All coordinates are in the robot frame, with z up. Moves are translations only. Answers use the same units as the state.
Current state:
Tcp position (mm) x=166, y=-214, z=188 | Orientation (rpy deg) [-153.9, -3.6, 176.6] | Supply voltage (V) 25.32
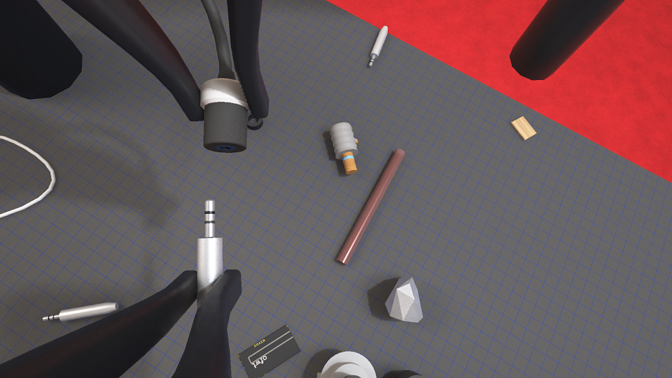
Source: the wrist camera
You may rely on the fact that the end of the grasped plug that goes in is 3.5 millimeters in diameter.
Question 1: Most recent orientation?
[-153.9, -3.6, 176.6]

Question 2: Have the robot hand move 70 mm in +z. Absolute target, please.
x=166, y=-214, z=258
